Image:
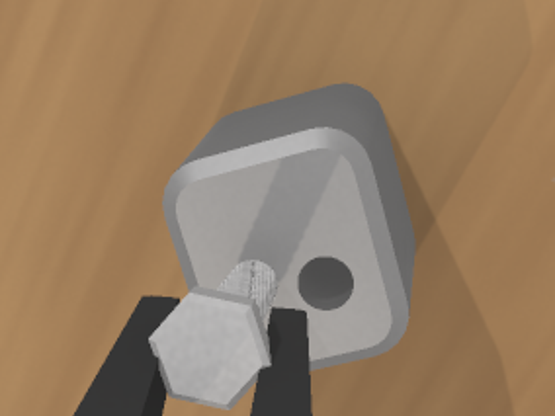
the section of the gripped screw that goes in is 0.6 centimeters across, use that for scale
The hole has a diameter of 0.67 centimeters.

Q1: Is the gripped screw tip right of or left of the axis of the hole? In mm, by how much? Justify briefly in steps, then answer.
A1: Tip at (253, 284), hole at (325, 283)
Gap along the axis ≈ 1.6 mm
Pushed straight in, it lands at (255, 279)
Its miss has a component of 67.0 px left
Scale that way ≈ 8.44 px/mm
Offset = 67.0 / 8.44 = 7.9 mm
So: Left, 7.9 mm
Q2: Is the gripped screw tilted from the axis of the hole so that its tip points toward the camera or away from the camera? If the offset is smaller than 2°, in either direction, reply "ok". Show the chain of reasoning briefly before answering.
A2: Tip at (253, 284)
30 mm back along its center line: (225, 327)
If it were straight, that would be at (209, 381)
The difference has a component of 53.5 px toward the camera
At about 9.58 px/mm, that's 53.5 / 9.58 = 5.6 mm
Its rear end leans asin(5.6 / 30) = 11° that way, so its tip points away from the camera
So: Away
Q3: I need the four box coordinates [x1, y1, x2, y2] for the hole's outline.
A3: [297, 256, 353, 310]
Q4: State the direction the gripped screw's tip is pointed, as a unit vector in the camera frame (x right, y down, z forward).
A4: [0.08, -0.26, 0.96]
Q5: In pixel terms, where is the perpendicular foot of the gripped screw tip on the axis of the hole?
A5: (324, 288)
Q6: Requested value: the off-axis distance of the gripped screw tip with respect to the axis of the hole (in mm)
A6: 8.4 mm
